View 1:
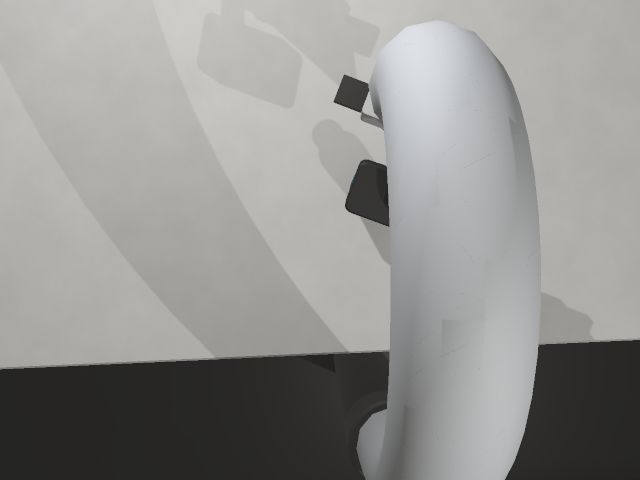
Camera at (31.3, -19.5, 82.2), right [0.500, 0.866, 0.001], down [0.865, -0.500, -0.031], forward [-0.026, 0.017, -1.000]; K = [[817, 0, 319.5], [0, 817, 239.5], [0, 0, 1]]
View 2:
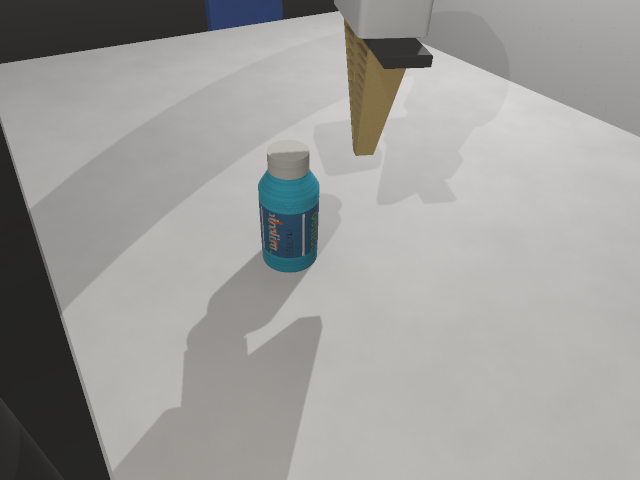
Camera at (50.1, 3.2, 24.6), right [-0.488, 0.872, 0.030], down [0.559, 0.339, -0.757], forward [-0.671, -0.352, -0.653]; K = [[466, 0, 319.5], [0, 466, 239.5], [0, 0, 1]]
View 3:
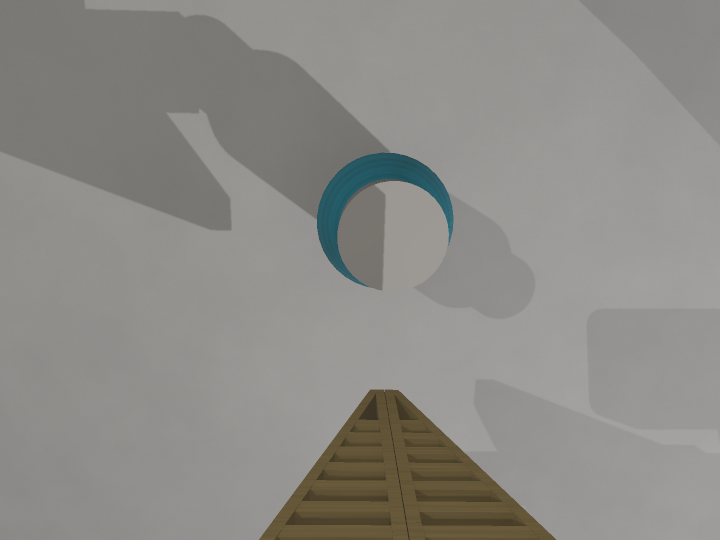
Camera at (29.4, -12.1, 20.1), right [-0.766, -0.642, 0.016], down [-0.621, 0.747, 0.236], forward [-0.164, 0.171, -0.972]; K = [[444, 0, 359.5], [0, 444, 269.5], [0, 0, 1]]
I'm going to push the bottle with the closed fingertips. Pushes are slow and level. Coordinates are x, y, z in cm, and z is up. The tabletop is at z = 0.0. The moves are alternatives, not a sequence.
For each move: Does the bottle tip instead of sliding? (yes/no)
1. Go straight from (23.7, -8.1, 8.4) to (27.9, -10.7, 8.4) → yes
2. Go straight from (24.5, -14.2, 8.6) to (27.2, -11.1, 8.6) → yes
